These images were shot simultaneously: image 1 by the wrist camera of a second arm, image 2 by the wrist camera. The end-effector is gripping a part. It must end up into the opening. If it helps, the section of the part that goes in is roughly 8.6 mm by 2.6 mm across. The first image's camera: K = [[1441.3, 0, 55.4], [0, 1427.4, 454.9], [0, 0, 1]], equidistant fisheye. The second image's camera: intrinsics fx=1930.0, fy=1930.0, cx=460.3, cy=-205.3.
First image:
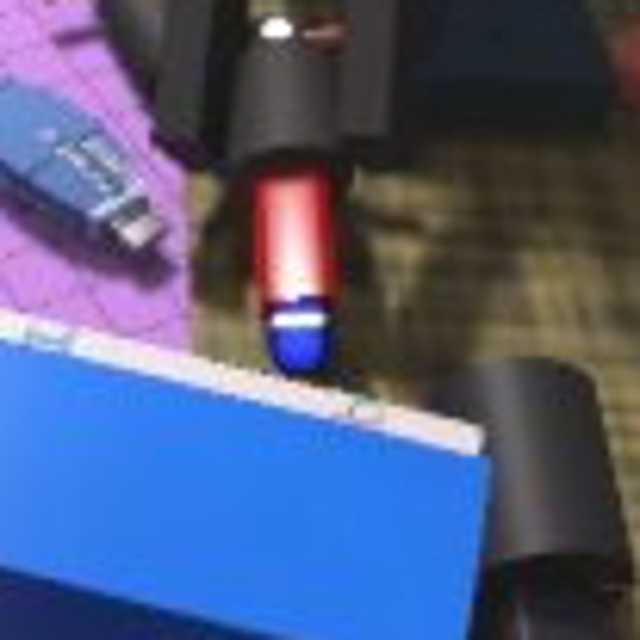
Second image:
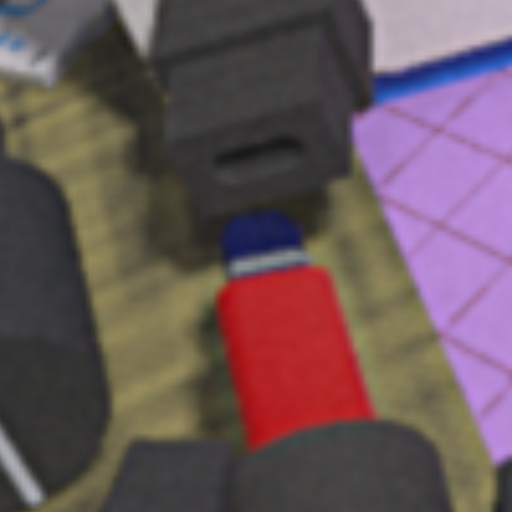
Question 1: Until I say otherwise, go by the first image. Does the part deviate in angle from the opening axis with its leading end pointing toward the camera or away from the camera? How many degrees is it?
1° away
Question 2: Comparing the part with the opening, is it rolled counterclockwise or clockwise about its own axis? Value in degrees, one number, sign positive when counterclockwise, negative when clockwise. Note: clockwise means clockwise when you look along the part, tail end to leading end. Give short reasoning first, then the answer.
Across its leading end, its midline runs from (281, 374) to (321, 370)
Matched to the opening, that would run from (281, 371) to (321, 373)
So it's rolled about 17° clockwise
So: -17
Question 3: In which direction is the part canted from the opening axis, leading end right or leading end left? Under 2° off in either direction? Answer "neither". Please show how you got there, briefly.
Leading end at (301, 372)
50 mm back along its center line: (286, 127)
If it were straight, that would be at (353, 140)
The difference has a component of 67.4 px left
At about 6.15 px/mm, that's 67.4 / 6.15 = 11.0 mm
Its tail end leans asin(11.0 / 50) = 13° that way, so its leading end points right
So: Right
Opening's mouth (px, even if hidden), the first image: (288, 421)
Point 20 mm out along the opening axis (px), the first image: (313, 314)
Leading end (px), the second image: (254, 220)
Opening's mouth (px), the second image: (258, 159)
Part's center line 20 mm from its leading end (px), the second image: (289, 349)
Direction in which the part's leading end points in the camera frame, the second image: [-0.26, -0.42, 0.87]
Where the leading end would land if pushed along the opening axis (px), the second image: (257, 161)
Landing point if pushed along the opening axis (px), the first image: (290, 423)
